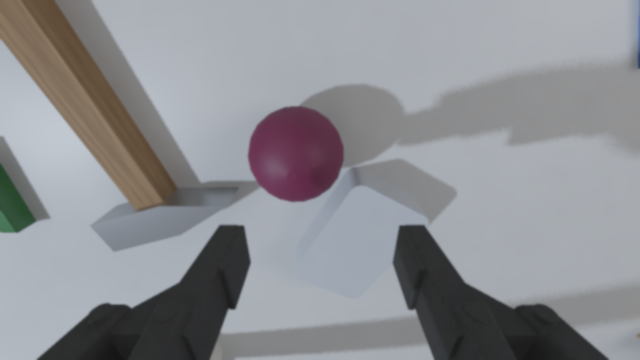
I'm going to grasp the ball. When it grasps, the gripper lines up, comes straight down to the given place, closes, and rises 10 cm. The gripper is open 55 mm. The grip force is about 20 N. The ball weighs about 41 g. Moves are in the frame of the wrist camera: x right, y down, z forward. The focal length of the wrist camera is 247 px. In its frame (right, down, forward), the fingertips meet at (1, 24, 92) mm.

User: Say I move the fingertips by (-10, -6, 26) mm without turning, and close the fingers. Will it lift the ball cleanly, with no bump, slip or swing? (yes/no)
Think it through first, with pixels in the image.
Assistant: Open fingertips: (242, 218) and (357, 218)
Their height above the table: 54 mm
Way in: clear.
Between the pads: nothing. They close 6 mm short of it.
Answer: no
